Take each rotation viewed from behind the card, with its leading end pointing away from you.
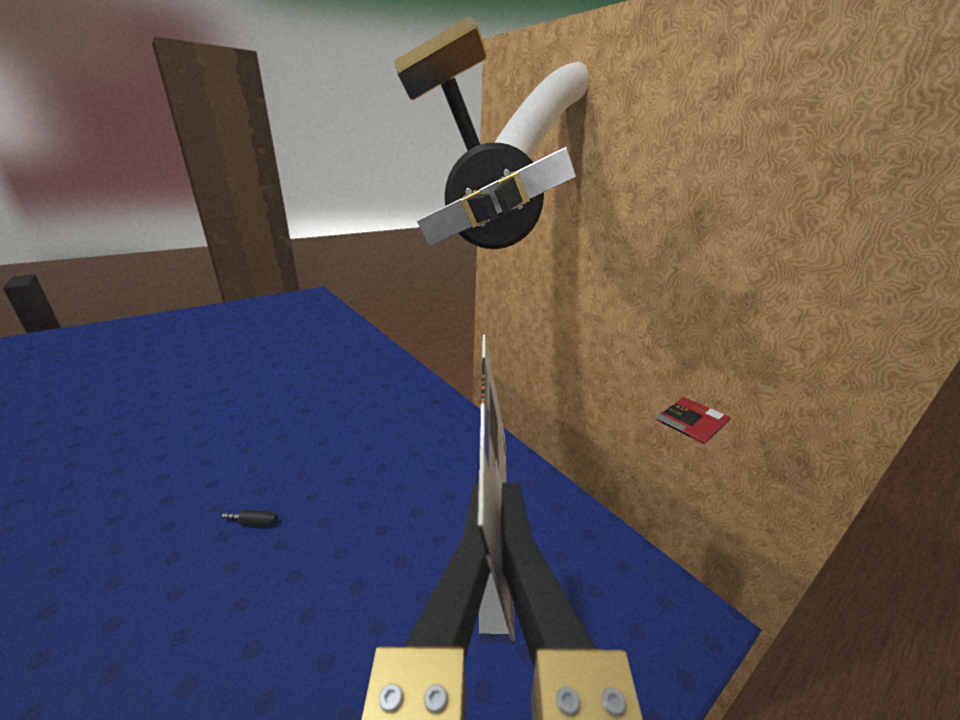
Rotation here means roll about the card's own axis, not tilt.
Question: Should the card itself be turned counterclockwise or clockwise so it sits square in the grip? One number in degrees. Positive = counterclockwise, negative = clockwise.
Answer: -9
